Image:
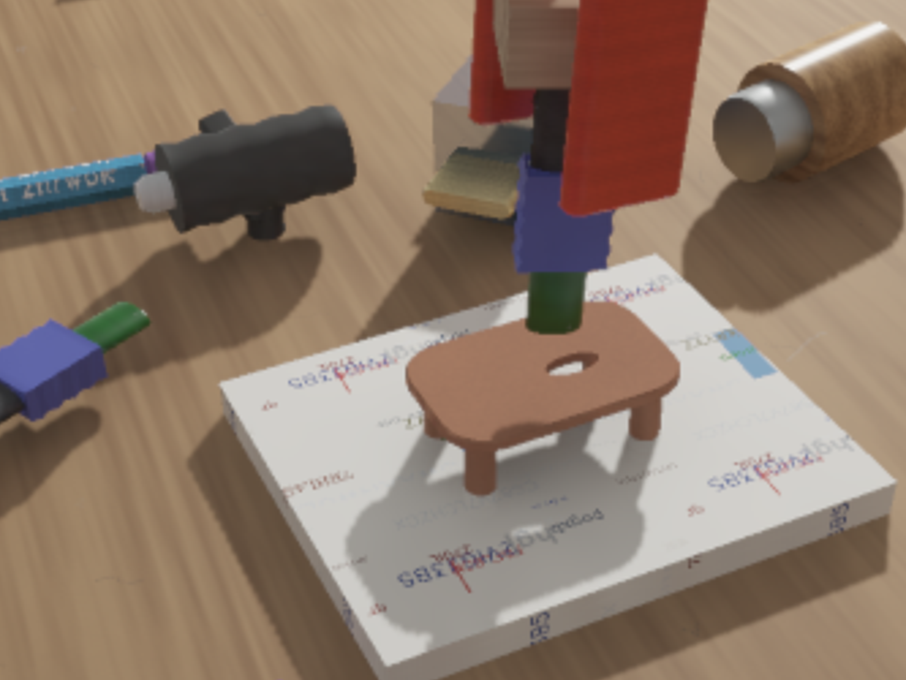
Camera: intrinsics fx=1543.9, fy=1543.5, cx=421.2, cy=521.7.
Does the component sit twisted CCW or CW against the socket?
It sits twisted 21.0° CW.
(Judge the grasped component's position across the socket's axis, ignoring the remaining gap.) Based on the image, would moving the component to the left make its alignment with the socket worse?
Yes
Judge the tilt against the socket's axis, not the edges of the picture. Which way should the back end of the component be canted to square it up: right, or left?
It should be canted left.
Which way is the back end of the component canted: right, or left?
It's canted right.
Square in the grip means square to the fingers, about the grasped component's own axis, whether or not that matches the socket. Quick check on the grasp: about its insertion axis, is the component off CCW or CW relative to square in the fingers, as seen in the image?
CW
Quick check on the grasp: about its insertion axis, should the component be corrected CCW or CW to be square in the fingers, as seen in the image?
CCW
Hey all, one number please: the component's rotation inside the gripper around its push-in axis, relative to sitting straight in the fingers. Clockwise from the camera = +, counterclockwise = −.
20.9°
